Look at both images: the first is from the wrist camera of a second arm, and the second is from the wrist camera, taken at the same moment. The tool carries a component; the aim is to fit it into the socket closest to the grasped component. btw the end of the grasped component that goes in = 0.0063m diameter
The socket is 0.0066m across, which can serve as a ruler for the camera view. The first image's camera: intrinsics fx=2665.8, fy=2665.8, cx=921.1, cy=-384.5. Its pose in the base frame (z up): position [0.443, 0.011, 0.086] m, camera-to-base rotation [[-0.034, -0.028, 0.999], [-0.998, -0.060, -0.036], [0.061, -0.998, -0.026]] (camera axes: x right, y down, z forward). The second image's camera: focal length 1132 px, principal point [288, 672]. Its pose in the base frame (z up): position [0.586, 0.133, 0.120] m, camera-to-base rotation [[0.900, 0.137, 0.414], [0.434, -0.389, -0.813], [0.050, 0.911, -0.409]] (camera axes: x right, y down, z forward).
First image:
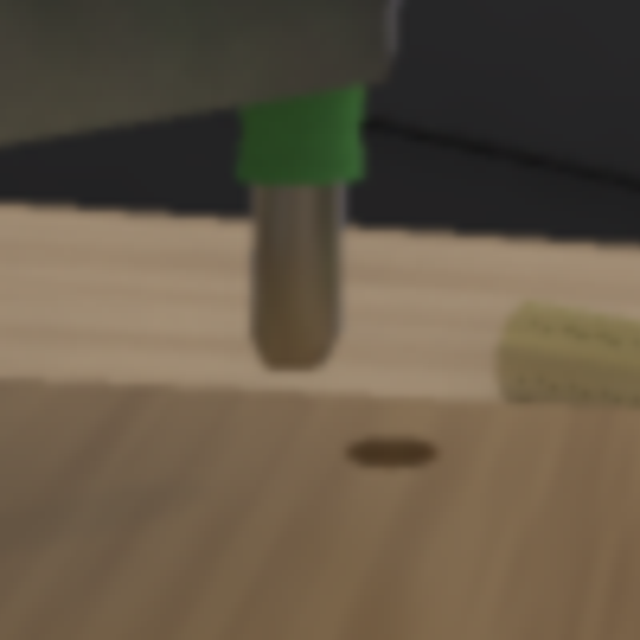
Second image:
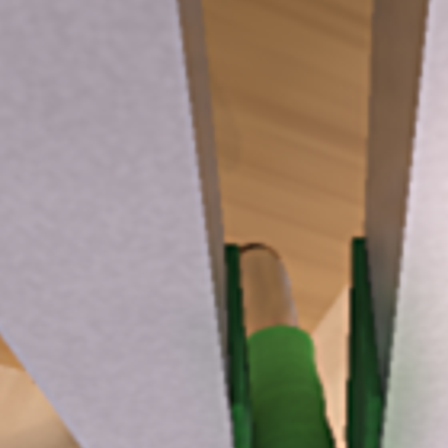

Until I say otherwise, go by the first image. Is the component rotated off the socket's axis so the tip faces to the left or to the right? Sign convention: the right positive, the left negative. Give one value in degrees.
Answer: 2
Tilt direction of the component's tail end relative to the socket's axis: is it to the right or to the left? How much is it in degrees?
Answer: 2° left
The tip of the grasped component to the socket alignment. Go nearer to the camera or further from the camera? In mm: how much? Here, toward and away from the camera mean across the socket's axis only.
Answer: 1.9 mm further
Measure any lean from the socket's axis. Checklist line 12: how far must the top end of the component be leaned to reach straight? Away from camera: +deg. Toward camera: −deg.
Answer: -7°
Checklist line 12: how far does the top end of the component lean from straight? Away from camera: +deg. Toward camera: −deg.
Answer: 7°
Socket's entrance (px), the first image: [392, 452]
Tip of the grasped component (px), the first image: [294, 366]
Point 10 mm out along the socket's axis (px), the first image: [400, 314]
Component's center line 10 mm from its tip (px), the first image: [298, 221]
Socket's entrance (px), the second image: [253, 263]
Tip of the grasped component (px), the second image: [256, 261]
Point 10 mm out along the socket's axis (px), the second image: [256, 328]
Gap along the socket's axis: 6.8 mm
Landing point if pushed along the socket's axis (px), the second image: [253, 216]
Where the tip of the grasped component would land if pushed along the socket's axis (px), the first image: [288, 462]
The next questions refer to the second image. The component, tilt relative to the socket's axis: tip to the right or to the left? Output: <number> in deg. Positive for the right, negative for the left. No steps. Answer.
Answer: -7
